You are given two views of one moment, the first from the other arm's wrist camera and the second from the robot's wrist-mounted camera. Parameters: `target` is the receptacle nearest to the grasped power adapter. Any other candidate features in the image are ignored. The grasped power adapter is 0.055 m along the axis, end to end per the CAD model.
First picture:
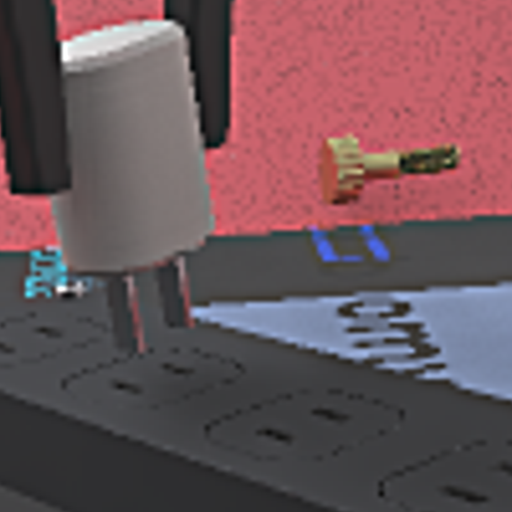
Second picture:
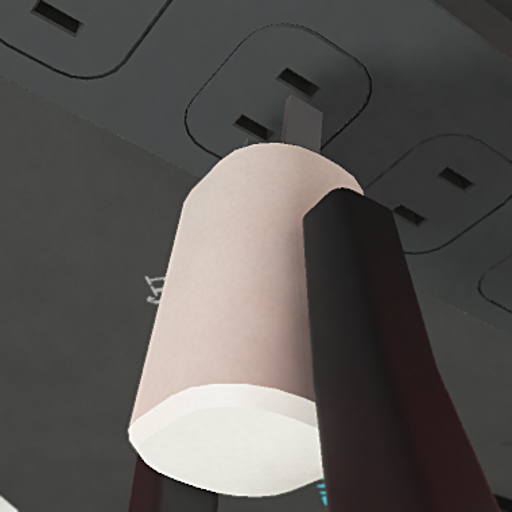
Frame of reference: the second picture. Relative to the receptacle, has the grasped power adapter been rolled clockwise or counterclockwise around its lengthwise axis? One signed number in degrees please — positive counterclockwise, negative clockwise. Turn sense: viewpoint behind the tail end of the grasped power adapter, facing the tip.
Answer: 3

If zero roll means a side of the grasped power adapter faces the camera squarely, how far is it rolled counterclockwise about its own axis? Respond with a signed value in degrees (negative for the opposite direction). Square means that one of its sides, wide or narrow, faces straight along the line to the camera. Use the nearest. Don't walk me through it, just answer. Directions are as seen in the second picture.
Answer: -30

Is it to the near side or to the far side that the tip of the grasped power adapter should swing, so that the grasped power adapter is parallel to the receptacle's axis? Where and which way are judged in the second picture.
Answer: Far side

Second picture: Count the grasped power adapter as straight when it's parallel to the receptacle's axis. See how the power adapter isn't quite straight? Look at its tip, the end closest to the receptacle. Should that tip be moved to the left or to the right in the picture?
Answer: Left

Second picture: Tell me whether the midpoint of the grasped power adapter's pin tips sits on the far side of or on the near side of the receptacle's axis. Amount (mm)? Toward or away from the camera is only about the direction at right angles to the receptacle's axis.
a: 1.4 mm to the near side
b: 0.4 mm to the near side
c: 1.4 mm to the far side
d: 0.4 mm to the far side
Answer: a

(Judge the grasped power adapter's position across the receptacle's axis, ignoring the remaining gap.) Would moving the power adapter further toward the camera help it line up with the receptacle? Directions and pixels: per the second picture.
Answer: No

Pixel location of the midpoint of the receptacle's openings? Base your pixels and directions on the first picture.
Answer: (152, 377)

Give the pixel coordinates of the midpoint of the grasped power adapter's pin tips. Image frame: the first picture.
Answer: (156, 339)

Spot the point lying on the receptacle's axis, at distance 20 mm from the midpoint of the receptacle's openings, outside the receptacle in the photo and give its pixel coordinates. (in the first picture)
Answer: (147, 273)

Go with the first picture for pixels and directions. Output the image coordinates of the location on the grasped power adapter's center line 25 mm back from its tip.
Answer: (132, 208)

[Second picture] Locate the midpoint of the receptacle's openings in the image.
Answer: (276, 107)

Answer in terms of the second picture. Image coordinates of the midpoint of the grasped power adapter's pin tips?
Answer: (282, 126)

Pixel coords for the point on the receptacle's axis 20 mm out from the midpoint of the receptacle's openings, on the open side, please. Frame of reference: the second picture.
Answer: (280, 187)

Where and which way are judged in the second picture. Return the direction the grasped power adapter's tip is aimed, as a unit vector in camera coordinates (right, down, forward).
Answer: [0.11, -0.70, 0.70]

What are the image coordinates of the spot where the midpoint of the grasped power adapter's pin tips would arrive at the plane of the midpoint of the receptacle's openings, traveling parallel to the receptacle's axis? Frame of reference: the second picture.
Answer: (280, 100)

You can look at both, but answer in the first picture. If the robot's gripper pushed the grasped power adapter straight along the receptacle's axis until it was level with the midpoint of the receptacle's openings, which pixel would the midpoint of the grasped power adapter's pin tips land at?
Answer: (157, 375)

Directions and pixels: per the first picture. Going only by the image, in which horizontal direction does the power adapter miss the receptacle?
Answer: Rightward

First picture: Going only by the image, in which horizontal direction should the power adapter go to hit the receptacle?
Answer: Leftward
